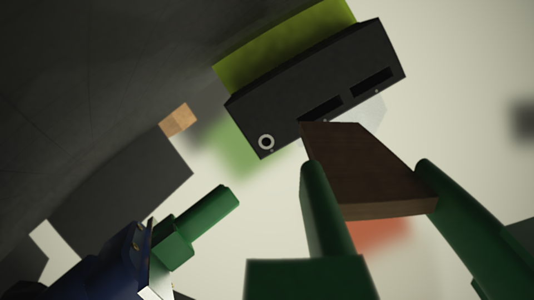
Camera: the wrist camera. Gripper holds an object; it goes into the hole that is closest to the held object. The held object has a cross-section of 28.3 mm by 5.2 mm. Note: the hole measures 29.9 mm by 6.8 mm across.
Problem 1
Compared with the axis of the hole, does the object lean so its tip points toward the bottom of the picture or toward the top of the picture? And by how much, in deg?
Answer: 0°
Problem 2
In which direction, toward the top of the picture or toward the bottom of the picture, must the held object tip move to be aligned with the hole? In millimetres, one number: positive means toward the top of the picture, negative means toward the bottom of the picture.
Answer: -1
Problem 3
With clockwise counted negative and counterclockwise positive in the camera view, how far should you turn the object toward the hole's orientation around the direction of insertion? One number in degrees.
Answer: +31°
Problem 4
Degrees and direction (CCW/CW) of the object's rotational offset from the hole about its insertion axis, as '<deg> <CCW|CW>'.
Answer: 31 CW
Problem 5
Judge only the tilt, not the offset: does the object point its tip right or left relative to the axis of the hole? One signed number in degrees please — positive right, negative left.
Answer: 0
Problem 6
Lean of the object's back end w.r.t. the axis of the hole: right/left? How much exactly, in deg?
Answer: 0°
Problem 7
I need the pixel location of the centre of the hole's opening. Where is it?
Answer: (319, 111)
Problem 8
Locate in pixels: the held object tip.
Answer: (329, 126)
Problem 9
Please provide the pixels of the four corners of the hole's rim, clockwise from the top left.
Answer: (295, 118), (338, 94), (343, 103), (300, 128)
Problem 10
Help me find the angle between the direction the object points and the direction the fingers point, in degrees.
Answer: 0
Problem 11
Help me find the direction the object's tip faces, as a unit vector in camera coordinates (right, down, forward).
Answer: [0.00, -0.36, 0.93]
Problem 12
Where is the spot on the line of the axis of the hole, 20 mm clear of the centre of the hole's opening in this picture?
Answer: (327, 119)
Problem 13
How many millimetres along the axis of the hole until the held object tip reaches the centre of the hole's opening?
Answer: 35 mm
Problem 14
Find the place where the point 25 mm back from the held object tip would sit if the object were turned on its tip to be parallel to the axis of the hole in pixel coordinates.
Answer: (343, 145)
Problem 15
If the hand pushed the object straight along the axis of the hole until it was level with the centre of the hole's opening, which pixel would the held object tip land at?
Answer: (316, 110)
